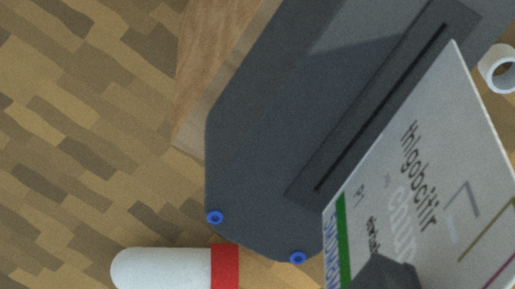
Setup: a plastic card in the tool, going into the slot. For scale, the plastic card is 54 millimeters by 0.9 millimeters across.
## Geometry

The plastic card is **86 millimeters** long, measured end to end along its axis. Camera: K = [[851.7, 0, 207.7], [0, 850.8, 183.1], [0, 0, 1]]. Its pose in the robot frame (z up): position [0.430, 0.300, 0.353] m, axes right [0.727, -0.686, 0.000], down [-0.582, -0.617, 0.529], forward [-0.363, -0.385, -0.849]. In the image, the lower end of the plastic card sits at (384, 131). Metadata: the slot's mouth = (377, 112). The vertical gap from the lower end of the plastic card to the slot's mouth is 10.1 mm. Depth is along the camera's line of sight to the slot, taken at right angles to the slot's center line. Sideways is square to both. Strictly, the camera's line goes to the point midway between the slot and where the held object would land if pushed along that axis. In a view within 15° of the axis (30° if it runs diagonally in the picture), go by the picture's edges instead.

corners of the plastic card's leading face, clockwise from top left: (447, 43), (450, 45), (328, 210), (325, 208)
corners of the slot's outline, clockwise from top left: (441, 26), (445, 29), (319, 189), (315, 187)
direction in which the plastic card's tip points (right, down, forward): [0.10, -0.48, 0.87]
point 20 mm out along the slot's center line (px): (391, 152)
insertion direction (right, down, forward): [0.00, -0.53, 0.85]
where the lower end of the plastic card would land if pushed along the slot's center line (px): (377, 112)

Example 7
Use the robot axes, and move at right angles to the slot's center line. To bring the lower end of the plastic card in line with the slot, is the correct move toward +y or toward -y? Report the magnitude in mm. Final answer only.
0.0 mm

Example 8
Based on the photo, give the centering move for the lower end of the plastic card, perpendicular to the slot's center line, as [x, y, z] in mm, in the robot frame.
[-0.1, 0.0, 0.0]

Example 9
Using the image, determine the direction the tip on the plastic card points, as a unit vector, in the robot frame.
[0.04, -0.11, -0.99]

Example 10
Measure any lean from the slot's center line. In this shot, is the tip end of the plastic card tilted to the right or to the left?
It's tilted to the right.

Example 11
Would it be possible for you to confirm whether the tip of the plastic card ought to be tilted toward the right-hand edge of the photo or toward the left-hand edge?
It ought to be tilted toward the left-hand edge.

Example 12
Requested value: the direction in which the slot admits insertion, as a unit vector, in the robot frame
[0.00, 0.00, -1.00]

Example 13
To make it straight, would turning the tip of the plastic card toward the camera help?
Yes

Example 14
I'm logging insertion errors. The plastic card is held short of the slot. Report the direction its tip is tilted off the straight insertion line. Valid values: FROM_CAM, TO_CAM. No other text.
FROM_CAM

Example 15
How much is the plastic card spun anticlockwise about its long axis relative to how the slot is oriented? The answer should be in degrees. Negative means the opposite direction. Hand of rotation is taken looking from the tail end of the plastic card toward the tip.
2

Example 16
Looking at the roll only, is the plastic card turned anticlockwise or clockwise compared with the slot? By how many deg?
anticlockwise, 2°
